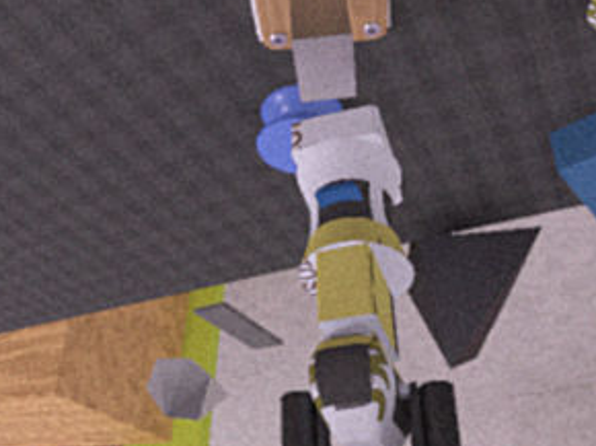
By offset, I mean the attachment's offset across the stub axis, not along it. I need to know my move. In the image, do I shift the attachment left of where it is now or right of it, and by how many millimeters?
Left of it, 3.1 mm
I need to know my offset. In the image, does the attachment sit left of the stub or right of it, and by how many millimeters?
Right of it, 3.1 mm
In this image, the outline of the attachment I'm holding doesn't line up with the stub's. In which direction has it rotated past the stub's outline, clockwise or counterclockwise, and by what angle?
Counterclockwise, 12°.
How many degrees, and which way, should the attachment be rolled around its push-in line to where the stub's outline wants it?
12° clockwise.
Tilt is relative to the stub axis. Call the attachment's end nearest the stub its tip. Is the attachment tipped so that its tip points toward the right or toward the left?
Its tip points toward the right.
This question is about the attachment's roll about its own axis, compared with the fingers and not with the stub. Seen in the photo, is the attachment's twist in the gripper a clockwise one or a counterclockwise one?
It's a counterclockwise twist.
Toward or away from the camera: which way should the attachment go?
Toward the camera
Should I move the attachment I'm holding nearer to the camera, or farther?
I should move it nearer.
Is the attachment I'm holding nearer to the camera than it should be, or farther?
It's farther than it should be.
